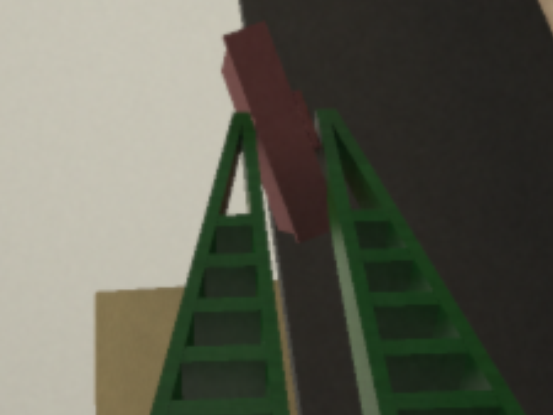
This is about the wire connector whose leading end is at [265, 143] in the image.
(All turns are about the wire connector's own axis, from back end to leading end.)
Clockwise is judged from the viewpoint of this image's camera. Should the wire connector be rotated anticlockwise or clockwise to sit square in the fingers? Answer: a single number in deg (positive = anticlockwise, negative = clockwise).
-17.4
